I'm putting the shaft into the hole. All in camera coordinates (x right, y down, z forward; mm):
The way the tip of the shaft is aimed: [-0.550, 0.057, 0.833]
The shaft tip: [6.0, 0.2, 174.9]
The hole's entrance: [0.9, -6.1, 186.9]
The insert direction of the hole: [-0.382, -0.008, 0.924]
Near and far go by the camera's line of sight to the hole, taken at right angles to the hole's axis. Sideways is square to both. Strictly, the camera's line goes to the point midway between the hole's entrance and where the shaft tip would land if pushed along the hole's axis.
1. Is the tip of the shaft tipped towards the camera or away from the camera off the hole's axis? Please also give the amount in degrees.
towards, 11°
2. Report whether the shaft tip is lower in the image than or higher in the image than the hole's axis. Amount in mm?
lower, 6.2 mm
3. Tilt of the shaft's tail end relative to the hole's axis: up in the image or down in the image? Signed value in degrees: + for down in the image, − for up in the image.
-4
